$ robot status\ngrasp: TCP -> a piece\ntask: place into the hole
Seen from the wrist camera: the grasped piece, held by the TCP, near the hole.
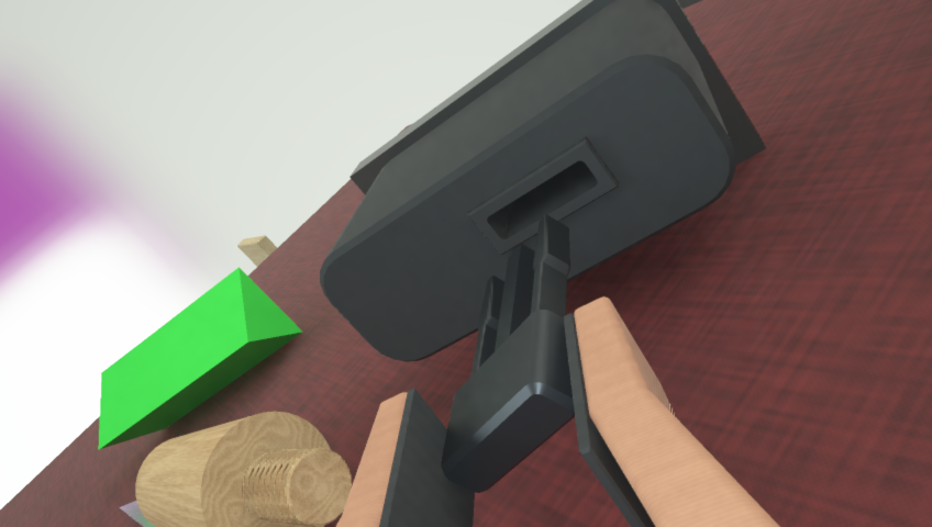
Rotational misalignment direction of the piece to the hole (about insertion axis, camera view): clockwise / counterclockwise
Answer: counterclockwise
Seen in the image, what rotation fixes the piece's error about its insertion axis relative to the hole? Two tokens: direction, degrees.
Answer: clockwise 20
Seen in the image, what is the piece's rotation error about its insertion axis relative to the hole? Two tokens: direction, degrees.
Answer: anticlockwise 20
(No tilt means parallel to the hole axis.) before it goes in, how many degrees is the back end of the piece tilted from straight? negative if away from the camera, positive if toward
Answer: -6°
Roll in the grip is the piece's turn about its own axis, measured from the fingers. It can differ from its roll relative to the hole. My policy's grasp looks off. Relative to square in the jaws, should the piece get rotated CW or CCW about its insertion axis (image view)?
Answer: CW
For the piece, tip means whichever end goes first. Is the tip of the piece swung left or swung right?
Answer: It's swung left.
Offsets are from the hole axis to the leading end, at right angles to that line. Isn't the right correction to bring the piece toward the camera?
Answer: Yes
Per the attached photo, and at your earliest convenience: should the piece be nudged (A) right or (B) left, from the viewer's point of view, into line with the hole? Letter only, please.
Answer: A
